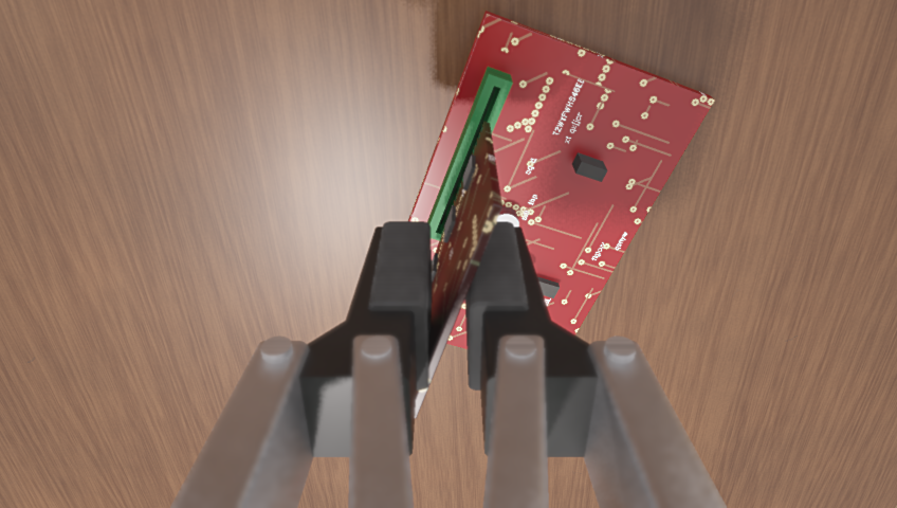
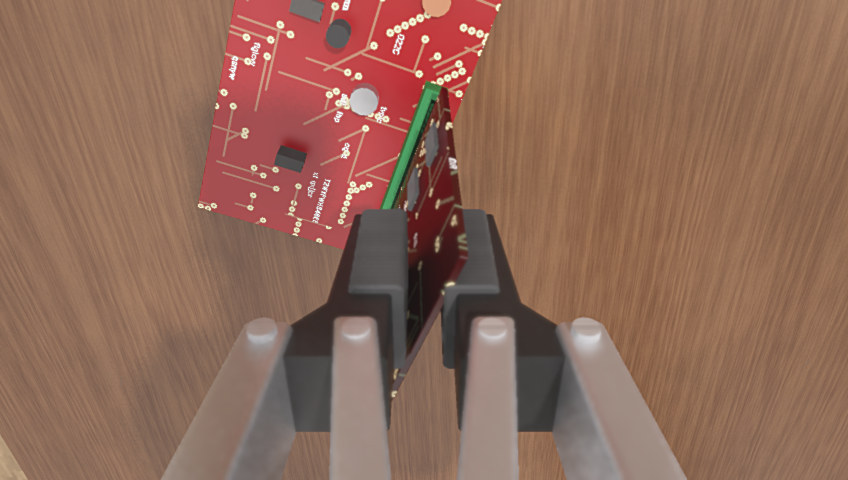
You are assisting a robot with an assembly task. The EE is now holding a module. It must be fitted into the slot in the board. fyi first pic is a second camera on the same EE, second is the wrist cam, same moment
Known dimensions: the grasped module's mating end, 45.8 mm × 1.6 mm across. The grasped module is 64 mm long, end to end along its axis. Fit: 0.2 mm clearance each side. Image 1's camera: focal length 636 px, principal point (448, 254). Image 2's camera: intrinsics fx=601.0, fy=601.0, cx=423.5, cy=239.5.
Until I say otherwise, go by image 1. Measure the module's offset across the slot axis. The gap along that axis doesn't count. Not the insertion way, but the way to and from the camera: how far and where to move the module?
7.2 mm closer to the camera
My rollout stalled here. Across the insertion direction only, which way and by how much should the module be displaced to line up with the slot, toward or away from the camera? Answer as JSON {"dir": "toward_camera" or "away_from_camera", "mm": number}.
{"dir": "toward_camera", "mm": 7.2}
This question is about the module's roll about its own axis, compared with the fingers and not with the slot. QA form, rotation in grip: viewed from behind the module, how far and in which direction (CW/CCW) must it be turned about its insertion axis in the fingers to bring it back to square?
19.3° CCW
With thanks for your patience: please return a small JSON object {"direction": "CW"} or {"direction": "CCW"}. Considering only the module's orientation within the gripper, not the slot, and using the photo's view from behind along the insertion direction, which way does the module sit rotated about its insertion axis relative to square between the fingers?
{"direction": "CW"}
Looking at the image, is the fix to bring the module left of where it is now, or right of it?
The fix is to bring it right.
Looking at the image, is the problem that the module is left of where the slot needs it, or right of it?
It's left of it.
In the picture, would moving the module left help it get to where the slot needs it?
No
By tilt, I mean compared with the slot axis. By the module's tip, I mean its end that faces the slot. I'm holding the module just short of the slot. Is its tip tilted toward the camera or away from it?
Away from the camera.
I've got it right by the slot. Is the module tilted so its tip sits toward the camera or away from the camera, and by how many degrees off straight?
Tip away from the camera, 8.5°
